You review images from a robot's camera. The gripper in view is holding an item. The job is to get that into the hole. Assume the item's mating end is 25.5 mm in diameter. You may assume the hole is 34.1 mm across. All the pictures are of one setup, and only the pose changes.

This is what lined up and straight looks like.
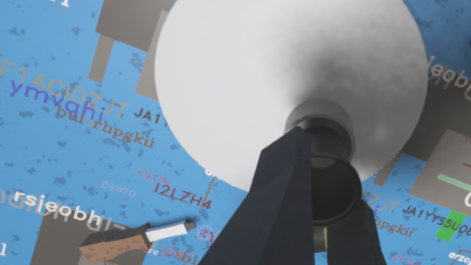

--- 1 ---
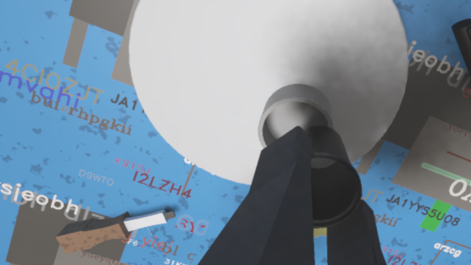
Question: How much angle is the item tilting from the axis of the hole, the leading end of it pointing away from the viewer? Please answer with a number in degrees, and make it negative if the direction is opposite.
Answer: 0
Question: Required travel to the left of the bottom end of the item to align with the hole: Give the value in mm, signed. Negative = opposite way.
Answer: 12.0
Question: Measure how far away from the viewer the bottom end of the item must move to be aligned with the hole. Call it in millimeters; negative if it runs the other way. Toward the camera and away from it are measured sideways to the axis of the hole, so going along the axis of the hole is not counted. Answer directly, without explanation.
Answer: -8.2
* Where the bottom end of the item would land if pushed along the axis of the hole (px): (318, 147)

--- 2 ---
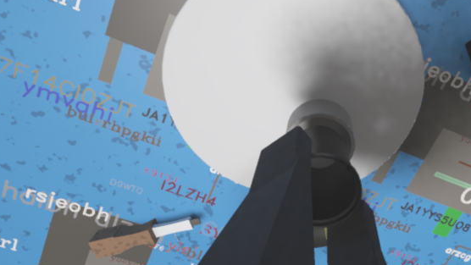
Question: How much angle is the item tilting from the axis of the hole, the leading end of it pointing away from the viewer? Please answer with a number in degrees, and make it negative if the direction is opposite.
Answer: 0
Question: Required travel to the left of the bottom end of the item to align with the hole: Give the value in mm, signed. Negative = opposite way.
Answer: -0.6
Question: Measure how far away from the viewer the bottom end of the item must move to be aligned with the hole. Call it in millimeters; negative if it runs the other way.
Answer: 3.4
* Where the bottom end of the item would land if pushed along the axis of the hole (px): (318, 140)

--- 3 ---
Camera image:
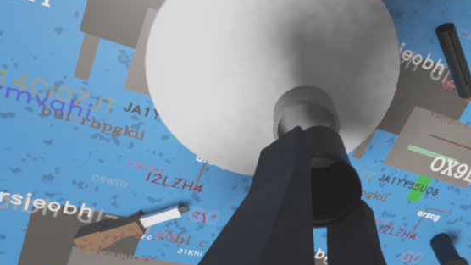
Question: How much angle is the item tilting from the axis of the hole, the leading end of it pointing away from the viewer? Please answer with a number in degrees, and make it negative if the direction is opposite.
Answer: 5
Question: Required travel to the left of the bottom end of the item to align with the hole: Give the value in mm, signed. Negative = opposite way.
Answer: 4.4
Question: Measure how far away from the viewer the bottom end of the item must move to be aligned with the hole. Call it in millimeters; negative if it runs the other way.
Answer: 1.9
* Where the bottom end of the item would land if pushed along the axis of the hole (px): (314, 125)

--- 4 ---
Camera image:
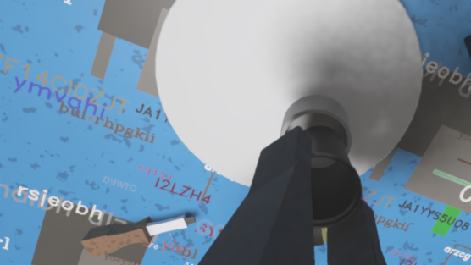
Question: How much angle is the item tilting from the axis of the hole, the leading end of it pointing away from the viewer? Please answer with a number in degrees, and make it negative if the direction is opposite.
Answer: 0
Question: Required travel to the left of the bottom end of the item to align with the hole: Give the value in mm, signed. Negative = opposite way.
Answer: 1.7
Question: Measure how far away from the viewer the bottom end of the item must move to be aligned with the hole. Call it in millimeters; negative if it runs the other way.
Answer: -0.4
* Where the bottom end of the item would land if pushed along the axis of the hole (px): (319, 142)
